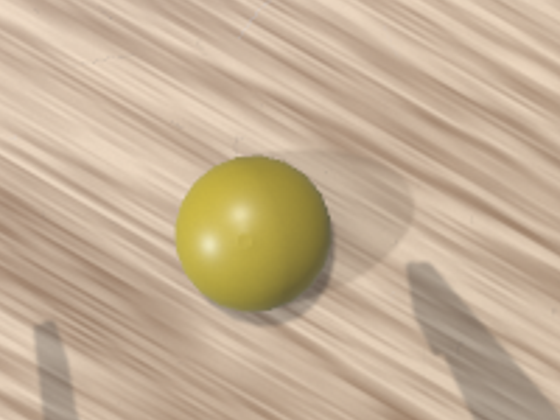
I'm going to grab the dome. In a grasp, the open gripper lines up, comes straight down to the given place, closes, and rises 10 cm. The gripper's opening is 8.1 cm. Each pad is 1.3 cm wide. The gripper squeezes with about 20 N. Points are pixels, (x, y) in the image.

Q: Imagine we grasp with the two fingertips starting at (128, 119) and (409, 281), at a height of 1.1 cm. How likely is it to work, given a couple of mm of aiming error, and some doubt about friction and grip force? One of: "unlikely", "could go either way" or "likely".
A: could go either way
